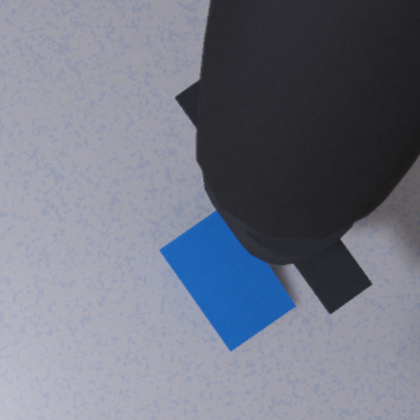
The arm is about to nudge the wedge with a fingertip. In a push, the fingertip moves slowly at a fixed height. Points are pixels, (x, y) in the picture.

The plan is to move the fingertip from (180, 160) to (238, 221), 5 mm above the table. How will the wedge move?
It slides, and turns clockwise by about 30° (seen from above).
